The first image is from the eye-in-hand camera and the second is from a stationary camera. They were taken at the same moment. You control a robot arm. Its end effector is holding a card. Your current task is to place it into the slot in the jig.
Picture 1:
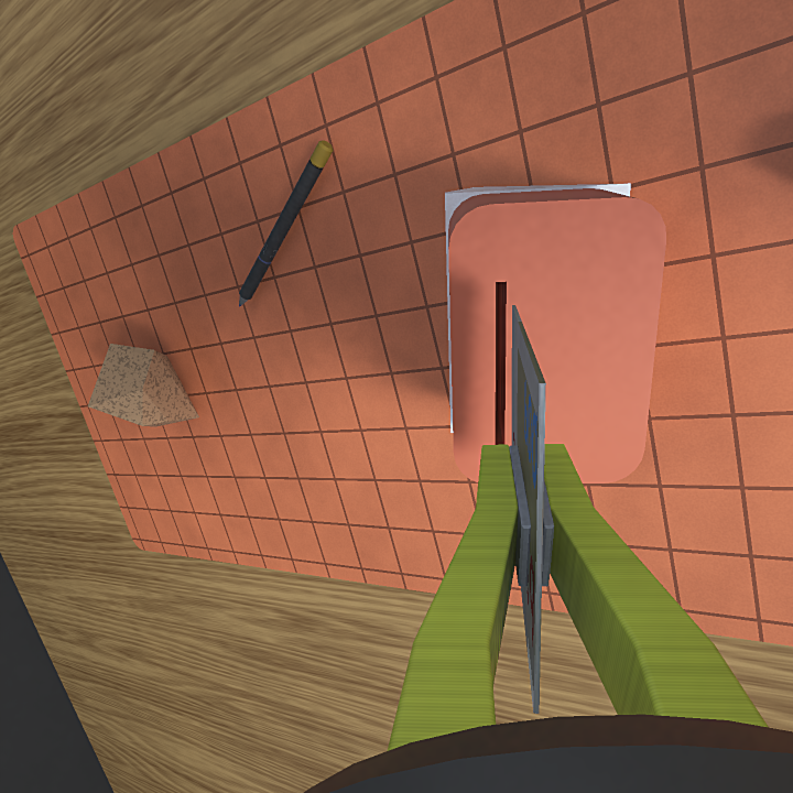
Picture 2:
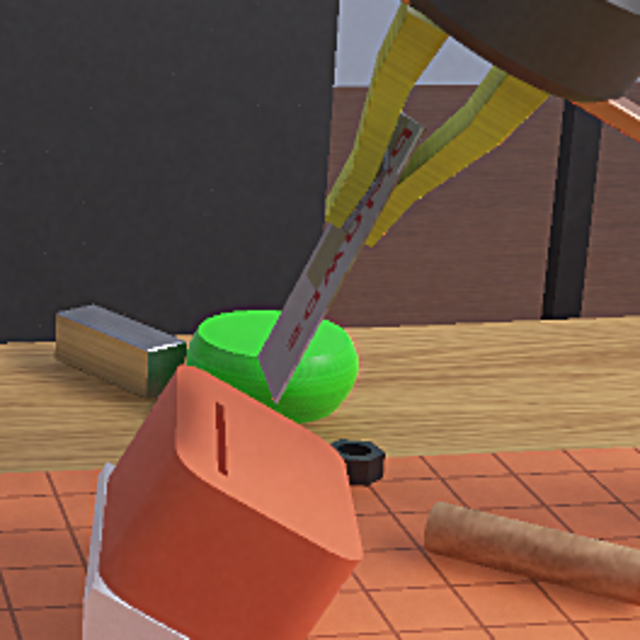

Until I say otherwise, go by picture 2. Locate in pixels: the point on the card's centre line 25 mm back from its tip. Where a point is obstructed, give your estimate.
(306, 304)
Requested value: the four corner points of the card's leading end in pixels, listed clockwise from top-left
(257, 358), (259, 359), (276, 403), (273, 401)
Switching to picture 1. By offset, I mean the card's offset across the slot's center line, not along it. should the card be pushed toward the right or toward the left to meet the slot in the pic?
toward the left
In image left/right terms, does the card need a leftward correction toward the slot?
Yes
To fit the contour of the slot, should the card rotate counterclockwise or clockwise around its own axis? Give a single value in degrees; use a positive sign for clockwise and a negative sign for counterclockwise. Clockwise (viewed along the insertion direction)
0
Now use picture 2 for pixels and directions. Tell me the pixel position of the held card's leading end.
(266, 379)
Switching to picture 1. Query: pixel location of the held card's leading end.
(513, 401)
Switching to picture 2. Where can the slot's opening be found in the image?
(221, 437)
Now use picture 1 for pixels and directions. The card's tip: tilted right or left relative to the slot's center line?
Right
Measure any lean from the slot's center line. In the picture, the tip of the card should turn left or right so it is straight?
left
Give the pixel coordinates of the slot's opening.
(500, 371)
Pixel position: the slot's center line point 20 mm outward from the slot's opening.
(506, 394)
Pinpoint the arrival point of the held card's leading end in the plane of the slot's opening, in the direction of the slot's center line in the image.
(505, 374)
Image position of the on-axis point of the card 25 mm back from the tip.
(517, 429)
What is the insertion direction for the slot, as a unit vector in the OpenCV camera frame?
[0.07, -0.37, 0.93]
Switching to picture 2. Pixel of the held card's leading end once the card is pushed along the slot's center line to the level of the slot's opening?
(226, 441)
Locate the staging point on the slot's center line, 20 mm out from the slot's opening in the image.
(256, 382)
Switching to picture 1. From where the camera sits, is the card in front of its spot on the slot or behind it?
behind
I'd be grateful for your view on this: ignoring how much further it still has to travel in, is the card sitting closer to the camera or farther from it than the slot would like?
farther
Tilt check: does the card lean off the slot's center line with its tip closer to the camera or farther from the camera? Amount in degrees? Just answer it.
7° farther
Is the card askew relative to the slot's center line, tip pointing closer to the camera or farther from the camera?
Farther
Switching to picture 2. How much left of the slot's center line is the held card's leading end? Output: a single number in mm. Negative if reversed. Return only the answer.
-1.8
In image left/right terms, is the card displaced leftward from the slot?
No
